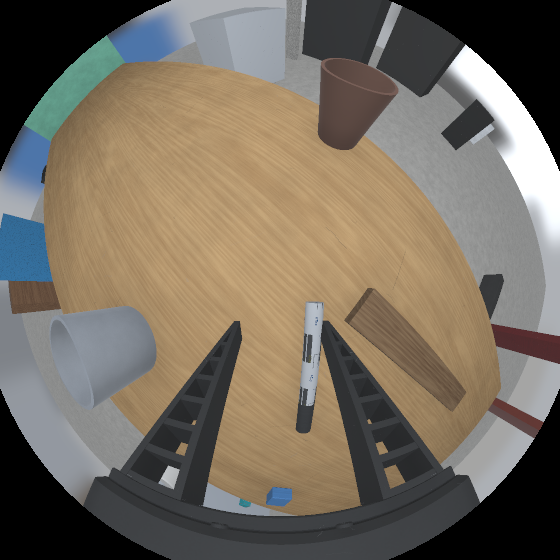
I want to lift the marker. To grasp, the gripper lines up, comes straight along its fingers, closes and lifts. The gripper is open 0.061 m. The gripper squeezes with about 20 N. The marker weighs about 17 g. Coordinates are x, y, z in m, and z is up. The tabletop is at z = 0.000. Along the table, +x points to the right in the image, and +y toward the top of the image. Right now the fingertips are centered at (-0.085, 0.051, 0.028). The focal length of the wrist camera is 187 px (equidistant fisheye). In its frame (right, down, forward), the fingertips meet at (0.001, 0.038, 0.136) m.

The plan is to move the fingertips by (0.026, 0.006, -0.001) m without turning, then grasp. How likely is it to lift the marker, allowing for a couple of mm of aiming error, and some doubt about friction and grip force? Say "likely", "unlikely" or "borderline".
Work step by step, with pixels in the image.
Open fingertips: (275, 323) and (353, 320)
Their height above the table: 0.027 m
Way in: clear.
Between the pads: nothing. They close 0.009 m short of it.
Answer: unlikely

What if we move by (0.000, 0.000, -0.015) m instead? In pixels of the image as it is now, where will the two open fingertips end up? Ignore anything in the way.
(244, 326) and (317, 326)

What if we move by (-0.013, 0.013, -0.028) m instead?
(232, 308) and (300, 308)

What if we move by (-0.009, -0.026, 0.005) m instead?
(230, 362) and (309, 363)
